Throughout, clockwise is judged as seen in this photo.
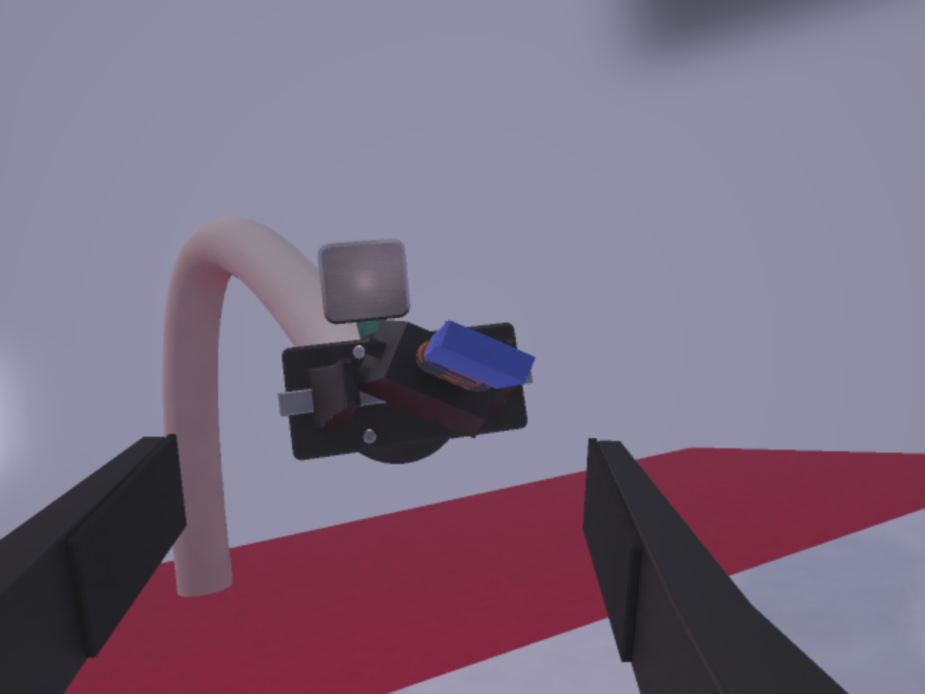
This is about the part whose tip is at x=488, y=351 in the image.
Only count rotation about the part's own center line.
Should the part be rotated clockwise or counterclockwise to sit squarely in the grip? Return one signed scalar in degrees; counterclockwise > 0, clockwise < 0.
30
